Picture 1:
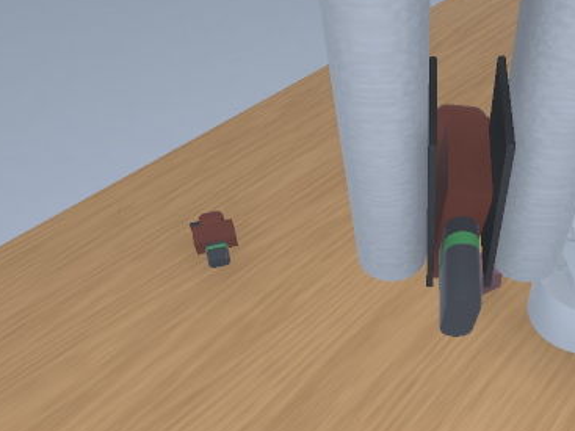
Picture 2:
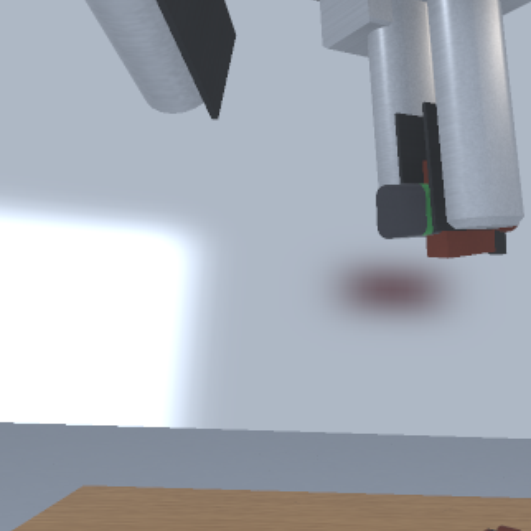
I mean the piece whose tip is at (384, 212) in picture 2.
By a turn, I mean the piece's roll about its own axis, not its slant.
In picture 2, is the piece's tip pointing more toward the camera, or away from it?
Toward
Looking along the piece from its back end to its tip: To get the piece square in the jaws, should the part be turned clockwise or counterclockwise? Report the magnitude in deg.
Clockwise, 6.8 degrees
